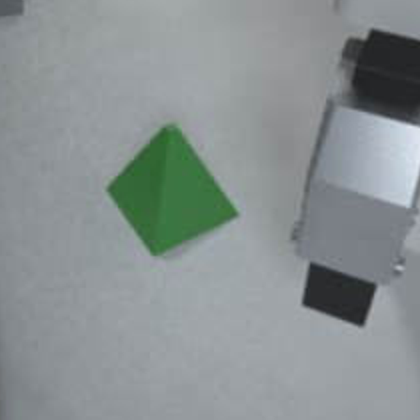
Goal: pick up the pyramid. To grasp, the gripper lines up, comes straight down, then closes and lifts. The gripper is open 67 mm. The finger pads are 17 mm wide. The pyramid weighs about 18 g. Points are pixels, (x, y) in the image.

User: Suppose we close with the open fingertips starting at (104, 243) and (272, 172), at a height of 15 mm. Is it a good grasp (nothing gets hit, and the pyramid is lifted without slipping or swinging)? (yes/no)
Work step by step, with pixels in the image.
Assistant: Way in: clear.
The fingers overlap it by 11 mm from their tips.
Width at the pads: 23 mm
Once gripped, the pads press on it about 25° from head-on.
Weight: about 18 g
Center of mass: (171, 182), 10 mm horizontally from the middle of where it's gripped
The pads can hold that.
Answer: yes
